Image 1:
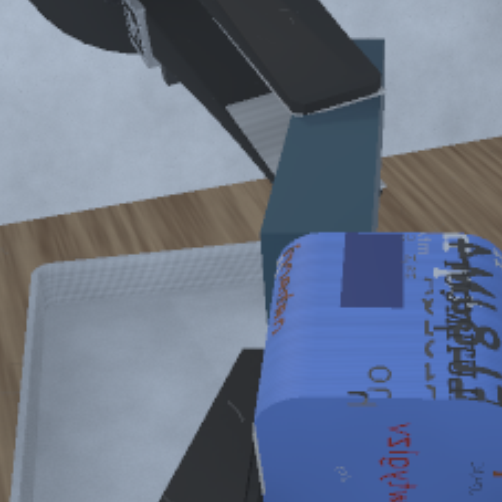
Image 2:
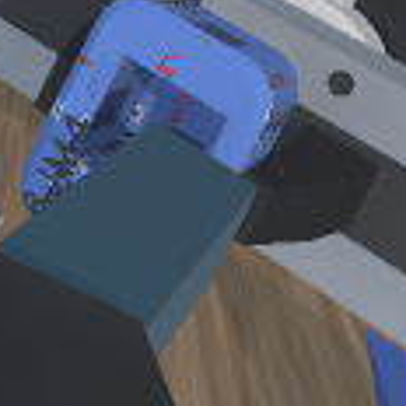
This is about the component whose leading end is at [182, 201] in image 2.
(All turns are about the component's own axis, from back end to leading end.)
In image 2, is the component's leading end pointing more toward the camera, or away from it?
away

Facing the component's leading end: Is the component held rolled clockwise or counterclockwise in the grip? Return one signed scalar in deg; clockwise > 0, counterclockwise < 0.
0.0
